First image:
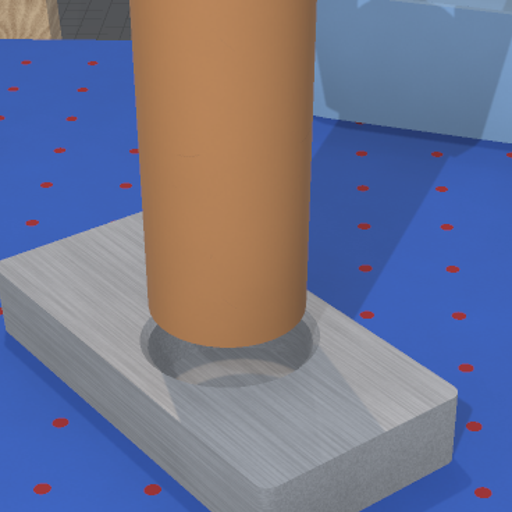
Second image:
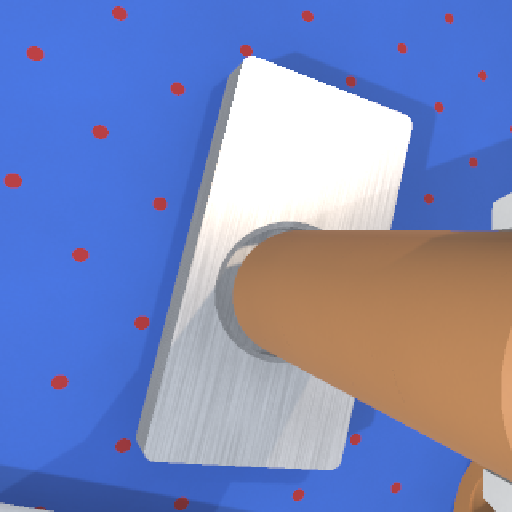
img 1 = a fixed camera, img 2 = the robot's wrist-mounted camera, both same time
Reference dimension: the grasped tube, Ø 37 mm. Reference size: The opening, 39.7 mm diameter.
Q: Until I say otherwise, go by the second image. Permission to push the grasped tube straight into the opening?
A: Not yet. Tilt the grasped tube's tail end 2 degrees toward the top of the picture, pivoting on its leading end. Then push it straight in.

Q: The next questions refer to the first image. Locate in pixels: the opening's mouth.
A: (230, 335)

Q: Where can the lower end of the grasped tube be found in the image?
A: (227, 302)

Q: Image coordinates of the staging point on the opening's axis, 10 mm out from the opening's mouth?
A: (228, 299)

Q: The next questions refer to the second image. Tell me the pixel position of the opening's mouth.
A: (290, 292)

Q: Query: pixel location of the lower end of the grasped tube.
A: (299, 293)

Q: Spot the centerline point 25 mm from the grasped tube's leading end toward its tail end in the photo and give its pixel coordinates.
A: (329, 300)

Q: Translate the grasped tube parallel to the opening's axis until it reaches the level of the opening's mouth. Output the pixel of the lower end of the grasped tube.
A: (289, 292)

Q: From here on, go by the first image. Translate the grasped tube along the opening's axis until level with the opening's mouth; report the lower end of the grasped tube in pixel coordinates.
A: (229, 336)

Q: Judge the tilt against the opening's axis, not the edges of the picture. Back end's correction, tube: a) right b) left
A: b

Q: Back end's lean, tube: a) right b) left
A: a
